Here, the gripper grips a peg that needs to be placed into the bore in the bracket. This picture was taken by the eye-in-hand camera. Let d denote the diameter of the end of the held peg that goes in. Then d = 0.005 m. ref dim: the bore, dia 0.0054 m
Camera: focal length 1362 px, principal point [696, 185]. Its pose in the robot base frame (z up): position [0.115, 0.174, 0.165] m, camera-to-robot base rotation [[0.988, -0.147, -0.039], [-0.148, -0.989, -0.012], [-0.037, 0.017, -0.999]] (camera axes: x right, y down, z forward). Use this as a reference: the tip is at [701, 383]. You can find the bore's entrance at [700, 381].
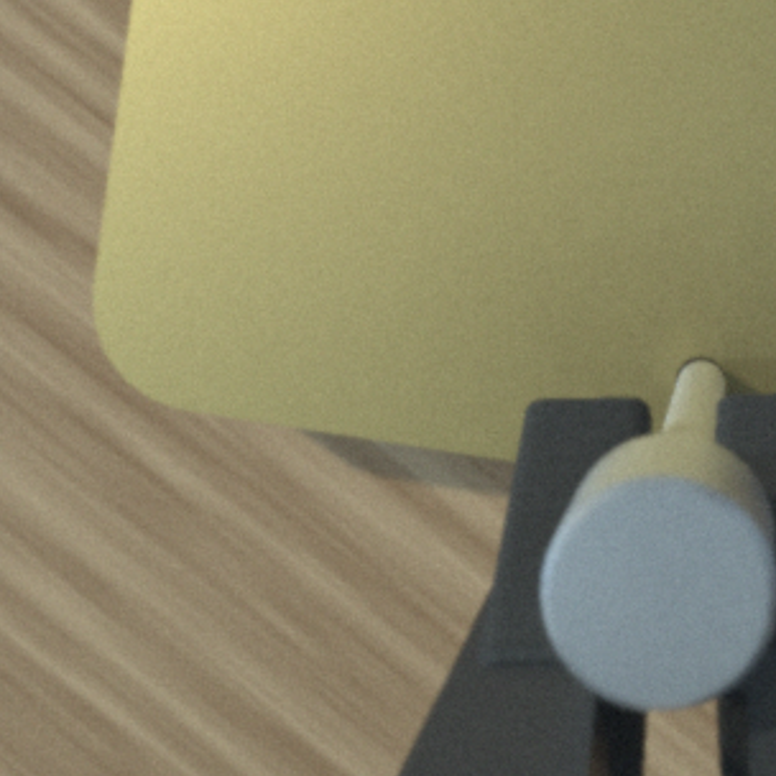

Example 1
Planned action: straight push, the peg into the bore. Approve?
Yes. It's lined up and straight, so guide it straight in.

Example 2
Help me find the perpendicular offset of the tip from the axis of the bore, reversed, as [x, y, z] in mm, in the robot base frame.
[-0.1, 0.0, 0.0]

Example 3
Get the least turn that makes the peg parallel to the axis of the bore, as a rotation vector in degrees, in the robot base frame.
[0, 0, 0]
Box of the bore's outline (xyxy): [675, 356, 726, 406]
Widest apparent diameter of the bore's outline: 50 px
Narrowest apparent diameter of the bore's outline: 50 px
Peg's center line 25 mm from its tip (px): [692, 430]
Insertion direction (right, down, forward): [0.04, -0.02, 1.00]
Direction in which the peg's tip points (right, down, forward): [0.04, -0.02, 1.00]
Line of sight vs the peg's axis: 9 deg

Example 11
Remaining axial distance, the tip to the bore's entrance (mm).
Can't tell exactly from nearly end-on: about 0 to 6 mm. A look from the side would help.
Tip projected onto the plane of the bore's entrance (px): [702, 381]
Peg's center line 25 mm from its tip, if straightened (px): [692, 430]
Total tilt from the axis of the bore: 0 deg
